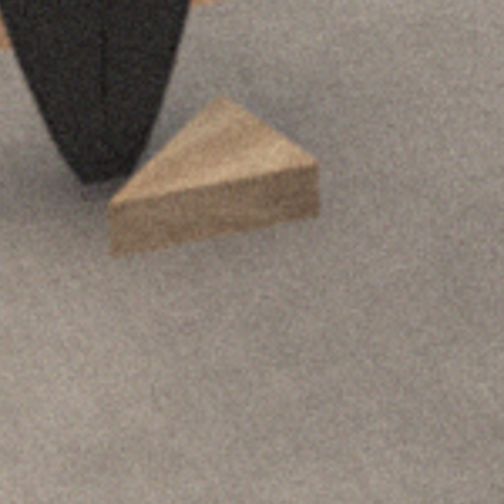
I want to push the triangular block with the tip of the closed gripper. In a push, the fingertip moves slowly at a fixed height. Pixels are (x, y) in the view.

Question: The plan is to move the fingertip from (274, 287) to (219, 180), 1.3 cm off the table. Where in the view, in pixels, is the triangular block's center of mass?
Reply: (217, 178)

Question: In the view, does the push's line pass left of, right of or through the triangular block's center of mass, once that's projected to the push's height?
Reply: Through it

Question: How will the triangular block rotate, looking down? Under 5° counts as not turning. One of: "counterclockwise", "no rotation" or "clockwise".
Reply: no rotation
